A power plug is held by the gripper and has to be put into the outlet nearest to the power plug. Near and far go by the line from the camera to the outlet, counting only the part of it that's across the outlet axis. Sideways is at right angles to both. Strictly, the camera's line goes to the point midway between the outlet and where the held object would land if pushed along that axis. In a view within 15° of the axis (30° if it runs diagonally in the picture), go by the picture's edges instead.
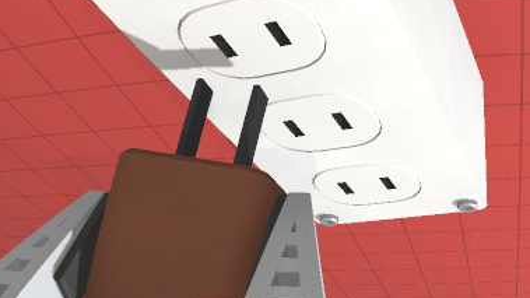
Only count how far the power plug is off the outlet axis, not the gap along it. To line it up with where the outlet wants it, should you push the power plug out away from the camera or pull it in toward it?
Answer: Pull in
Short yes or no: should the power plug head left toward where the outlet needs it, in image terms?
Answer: No
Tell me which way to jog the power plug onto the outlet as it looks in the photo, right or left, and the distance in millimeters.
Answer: Right, 1.5 millimeters
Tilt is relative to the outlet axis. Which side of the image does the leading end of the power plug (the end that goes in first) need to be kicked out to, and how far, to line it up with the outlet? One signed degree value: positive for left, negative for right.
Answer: 4°
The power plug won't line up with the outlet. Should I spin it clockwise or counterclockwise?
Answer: Spin it 14° counterclockwise.
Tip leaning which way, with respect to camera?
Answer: Toward the camera.
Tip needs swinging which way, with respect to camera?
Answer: Away from the camera.
